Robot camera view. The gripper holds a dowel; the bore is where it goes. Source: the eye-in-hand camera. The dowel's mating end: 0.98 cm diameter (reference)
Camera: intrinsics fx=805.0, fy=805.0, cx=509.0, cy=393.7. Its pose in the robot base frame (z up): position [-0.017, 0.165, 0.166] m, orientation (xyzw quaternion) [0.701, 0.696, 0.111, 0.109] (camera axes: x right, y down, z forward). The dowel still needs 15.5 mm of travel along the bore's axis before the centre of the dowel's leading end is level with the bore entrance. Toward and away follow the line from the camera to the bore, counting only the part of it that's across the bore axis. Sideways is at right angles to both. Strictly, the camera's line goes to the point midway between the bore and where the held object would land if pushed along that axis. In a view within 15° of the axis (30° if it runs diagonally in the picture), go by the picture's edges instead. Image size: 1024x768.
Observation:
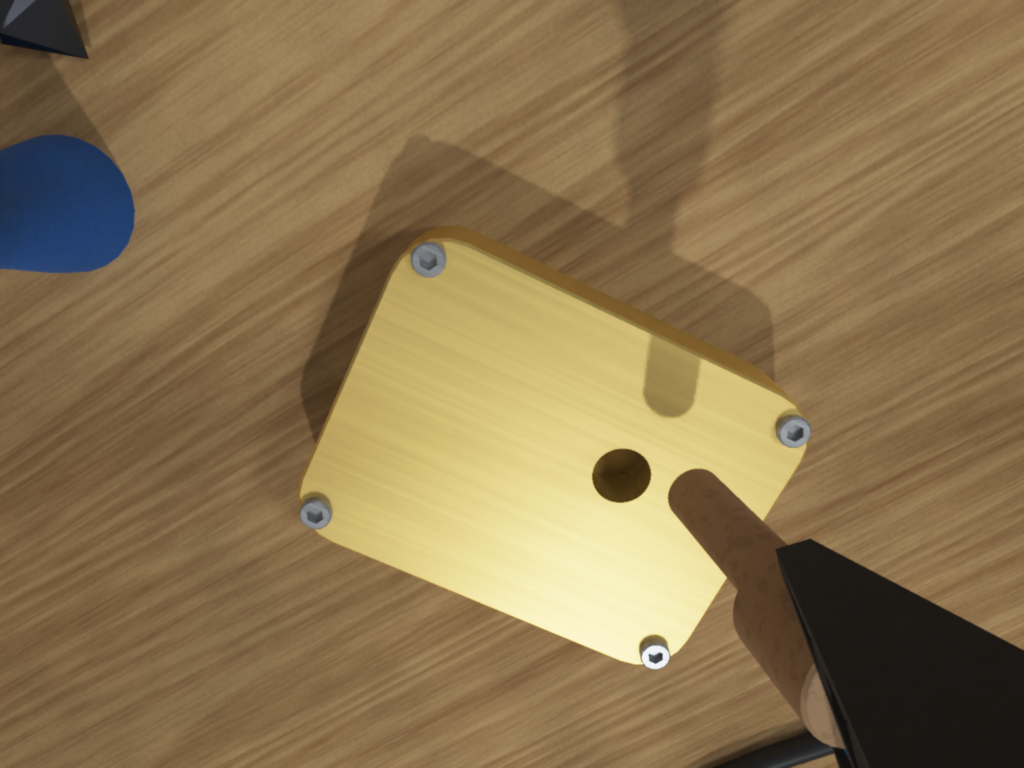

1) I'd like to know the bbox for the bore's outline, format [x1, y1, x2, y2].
[592, 448, 651, 502]
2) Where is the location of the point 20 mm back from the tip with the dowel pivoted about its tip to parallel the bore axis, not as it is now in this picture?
(720,546)
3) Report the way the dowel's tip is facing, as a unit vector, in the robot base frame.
[-0.01, -0.18, -0.98]
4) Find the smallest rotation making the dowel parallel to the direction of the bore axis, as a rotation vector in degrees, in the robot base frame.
[10, 0, 0]
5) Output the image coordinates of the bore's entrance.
(621,475)
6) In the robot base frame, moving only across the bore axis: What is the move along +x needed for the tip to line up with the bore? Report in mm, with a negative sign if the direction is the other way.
+3.9
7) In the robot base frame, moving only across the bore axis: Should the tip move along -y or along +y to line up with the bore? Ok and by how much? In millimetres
10.0 mm -y
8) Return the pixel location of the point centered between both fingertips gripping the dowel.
(817,636)
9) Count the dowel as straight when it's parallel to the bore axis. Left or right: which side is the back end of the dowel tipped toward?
Right
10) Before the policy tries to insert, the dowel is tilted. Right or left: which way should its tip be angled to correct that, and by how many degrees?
Right, 9 degrees
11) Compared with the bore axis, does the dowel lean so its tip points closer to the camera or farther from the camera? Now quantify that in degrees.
4 degrees closer
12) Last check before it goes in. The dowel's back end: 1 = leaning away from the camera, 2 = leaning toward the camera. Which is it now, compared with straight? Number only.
1
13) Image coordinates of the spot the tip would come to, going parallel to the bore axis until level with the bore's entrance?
(673,457)
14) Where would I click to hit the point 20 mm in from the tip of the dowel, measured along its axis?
(742,546)
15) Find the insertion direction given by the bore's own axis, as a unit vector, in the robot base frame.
[0.00, 0.00, -1.00]
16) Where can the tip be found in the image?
(691,490)
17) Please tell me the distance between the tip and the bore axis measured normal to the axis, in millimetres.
10.7
